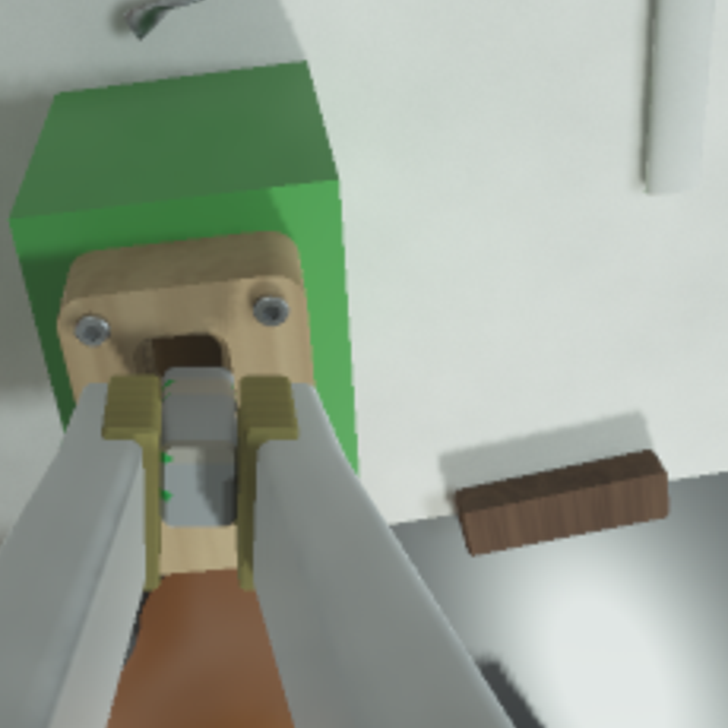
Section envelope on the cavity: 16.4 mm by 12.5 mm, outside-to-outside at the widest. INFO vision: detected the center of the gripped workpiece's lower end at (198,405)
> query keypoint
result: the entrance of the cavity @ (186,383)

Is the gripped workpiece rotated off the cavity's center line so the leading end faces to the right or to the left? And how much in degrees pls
left, 1 degree
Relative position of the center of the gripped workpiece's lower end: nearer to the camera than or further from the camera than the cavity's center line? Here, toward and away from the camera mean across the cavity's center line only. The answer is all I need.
further
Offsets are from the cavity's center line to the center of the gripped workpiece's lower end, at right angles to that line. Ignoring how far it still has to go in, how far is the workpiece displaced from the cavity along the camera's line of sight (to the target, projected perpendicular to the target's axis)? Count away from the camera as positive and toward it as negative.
+3.8 mm
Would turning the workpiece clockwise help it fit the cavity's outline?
No.
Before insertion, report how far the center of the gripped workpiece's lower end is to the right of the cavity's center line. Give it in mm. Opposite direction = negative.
2.0
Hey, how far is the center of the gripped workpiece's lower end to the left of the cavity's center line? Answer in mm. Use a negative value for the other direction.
-2.0
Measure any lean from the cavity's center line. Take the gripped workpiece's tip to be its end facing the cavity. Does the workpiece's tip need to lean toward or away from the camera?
It needs to lean toward the camera.
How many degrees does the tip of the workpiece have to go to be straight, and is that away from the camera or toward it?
6°, toward the camera
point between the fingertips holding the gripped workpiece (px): (199,453)
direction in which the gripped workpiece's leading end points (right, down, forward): [0.00, -0.44, 0.90]
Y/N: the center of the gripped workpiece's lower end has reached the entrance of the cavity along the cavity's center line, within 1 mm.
yes
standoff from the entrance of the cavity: 0.8 mm
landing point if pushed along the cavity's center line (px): (198,402)
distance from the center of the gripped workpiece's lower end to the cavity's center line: 4.3 mm
